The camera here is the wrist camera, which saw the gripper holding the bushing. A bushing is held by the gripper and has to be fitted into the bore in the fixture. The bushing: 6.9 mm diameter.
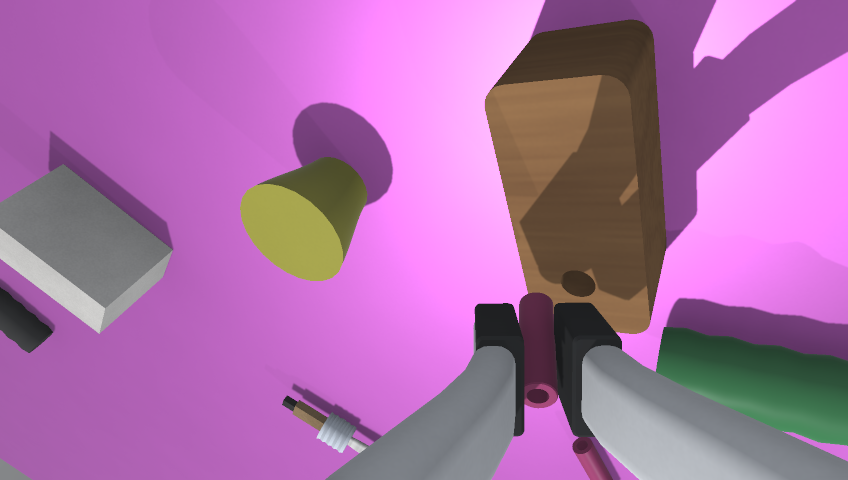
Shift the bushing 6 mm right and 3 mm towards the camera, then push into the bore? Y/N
No. Swing the bushing's back end 16 deg left and 7 deg away from the camera, pivoting on its leading end. Then make that move, and slide it straight in.

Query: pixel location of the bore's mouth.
(577, 283)

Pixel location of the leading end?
(536, 305)

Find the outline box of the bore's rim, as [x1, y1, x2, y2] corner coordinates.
[560, 270, 595, 296]

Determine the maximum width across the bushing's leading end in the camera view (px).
34

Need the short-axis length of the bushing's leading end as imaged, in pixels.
25

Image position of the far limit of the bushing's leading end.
(532, 316)

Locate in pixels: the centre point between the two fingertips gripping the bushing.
(533, 344)

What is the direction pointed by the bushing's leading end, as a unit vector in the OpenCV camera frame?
[0.14, -0.59, 0.80]

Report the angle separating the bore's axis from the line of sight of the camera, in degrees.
44

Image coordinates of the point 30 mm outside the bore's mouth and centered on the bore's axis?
(537, 396)

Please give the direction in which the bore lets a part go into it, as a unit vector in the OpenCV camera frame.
[0.41, -0.60, 0.68]

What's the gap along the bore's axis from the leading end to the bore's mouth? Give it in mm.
7 mm
